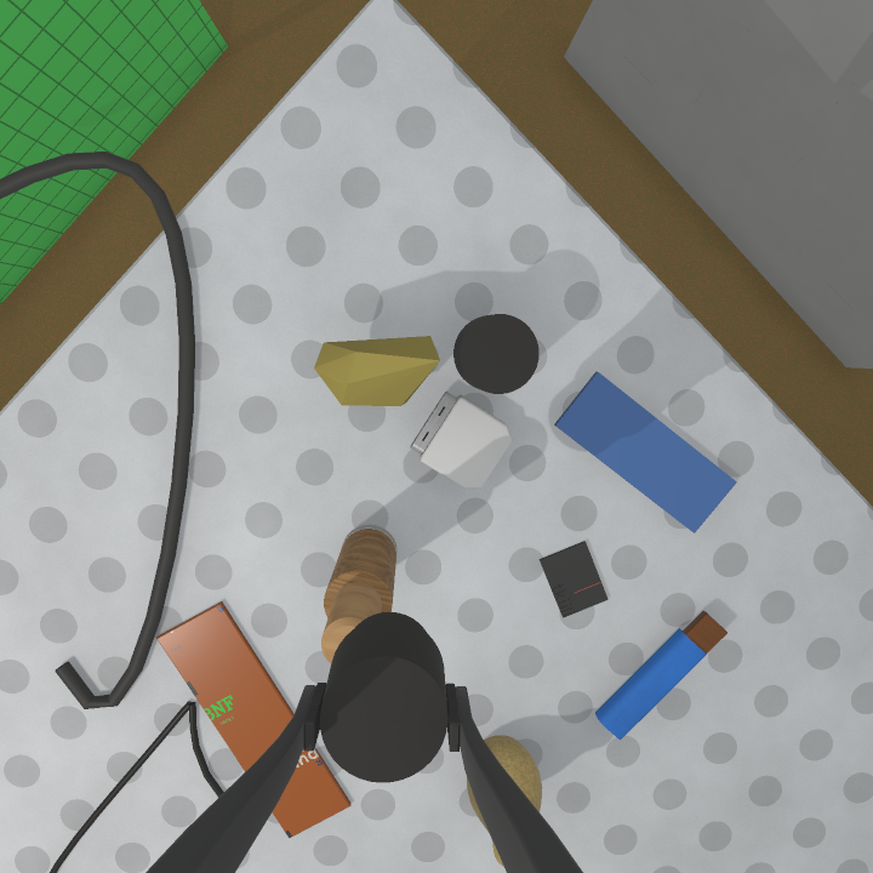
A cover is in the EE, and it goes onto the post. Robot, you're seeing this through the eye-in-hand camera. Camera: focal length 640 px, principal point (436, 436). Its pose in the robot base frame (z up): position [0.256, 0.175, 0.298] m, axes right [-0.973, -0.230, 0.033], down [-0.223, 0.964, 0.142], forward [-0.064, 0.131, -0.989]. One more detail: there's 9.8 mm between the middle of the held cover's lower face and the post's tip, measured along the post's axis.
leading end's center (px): (388, 655)
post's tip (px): (348, 646)
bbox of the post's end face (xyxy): [326, 625, 370, 667]
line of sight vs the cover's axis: 20.3°
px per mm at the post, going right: 3.0
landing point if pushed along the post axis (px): (390, 641)

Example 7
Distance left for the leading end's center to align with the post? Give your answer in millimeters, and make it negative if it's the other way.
13.3

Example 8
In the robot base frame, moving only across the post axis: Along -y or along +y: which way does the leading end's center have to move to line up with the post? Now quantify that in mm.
4.7 mm +y

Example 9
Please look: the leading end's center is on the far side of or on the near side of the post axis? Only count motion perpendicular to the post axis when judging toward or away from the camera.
near side

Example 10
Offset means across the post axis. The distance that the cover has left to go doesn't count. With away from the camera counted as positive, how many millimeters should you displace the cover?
3.7 mm

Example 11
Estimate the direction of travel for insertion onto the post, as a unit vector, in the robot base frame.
[0.00, 0.00, -1.00]

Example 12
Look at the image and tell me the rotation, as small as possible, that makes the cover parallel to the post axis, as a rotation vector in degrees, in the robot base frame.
[-7, -1, 0]

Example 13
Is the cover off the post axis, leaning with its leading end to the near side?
no

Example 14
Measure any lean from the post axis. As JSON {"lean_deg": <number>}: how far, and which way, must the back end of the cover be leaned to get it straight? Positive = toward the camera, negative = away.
{"lean_deg": -6.8}
